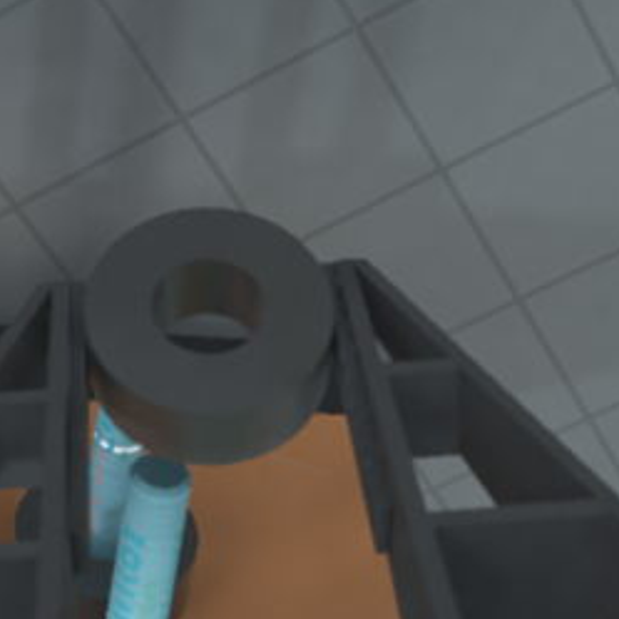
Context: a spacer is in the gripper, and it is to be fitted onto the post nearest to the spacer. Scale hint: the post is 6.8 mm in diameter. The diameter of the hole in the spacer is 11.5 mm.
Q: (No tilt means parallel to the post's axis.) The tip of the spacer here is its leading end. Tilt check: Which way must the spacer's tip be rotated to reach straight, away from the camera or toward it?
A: The tip must be rotated 19° toward the camera.
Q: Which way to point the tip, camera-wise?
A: Toward the camera.
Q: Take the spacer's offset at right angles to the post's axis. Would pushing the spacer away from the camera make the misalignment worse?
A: Yes
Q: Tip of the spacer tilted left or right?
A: Right
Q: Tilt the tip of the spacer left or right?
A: Left
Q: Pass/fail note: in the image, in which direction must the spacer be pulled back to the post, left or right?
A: Left
